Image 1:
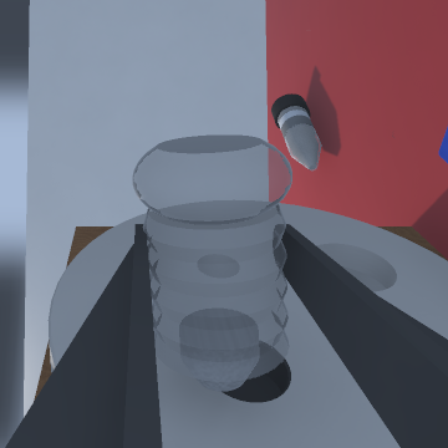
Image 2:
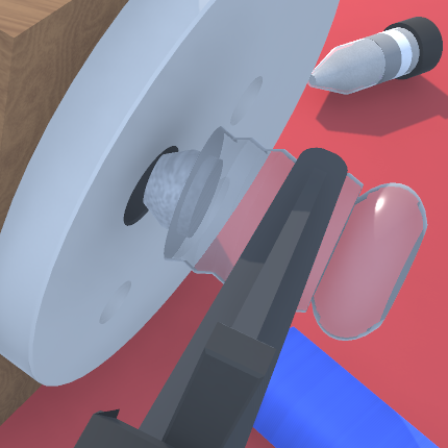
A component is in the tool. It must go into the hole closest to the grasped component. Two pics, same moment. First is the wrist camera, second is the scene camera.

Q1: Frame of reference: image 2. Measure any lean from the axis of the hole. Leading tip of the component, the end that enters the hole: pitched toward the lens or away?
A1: Toward the lens
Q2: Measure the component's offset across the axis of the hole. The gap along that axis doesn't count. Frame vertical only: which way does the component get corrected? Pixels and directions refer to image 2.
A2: Toward the bottom
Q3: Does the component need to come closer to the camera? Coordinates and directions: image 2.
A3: No.
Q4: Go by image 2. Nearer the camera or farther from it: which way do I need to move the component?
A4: Farther from it.
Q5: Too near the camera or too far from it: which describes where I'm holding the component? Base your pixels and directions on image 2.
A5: Too near the camera.
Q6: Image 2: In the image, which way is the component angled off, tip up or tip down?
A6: Tip down
